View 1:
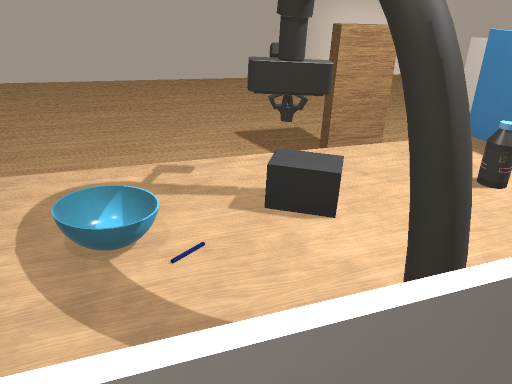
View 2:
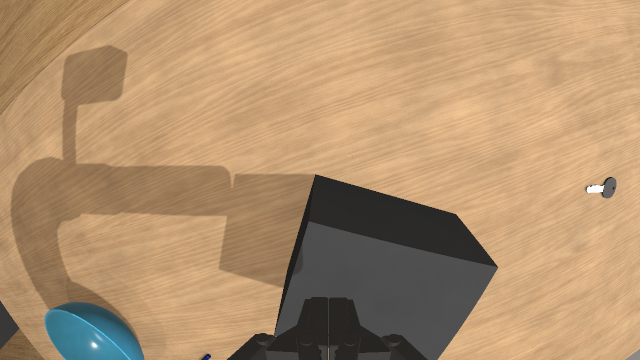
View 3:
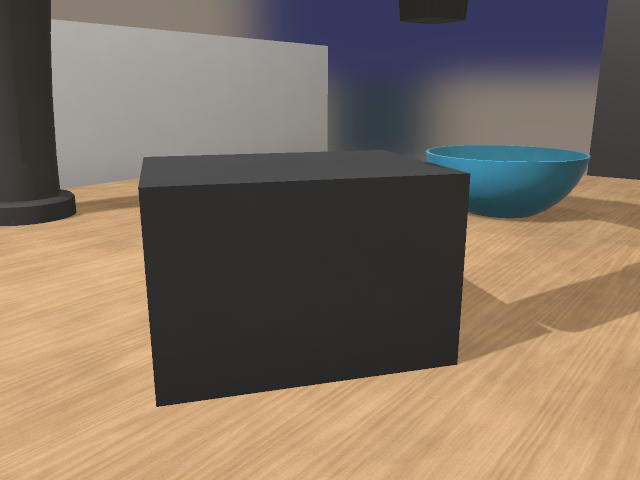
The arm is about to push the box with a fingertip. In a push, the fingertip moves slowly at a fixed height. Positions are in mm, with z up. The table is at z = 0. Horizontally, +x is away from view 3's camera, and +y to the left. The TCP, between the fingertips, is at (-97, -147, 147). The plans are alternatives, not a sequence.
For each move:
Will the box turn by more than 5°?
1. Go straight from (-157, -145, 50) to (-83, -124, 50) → Yes.
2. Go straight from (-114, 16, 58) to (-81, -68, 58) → No.
